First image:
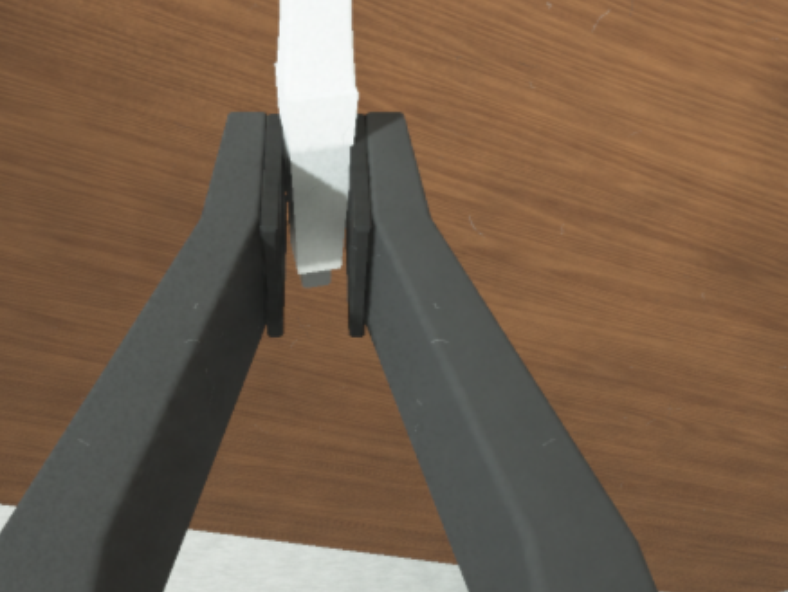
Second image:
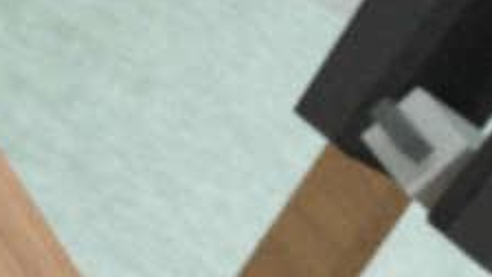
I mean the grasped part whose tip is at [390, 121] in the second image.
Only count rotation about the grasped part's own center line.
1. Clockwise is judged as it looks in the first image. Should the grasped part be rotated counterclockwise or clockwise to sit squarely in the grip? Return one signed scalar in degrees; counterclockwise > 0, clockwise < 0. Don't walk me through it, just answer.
-11
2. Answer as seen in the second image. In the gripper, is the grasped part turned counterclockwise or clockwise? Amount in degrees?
11° clockwise
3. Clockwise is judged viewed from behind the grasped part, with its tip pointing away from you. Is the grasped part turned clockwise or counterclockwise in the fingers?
Counterclockwise
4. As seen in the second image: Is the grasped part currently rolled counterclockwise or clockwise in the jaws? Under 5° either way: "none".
Clockwise
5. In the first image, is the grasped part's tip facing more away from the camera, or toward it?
Away
